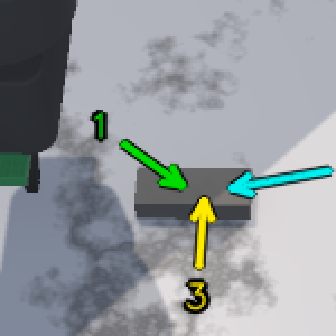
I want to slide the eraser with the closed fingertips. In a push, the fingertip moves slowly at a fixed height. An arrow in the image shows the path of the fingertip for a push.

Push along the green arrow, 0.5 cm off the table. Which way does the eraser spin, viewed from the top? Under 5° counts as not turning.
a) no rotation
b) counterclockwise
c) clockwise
b
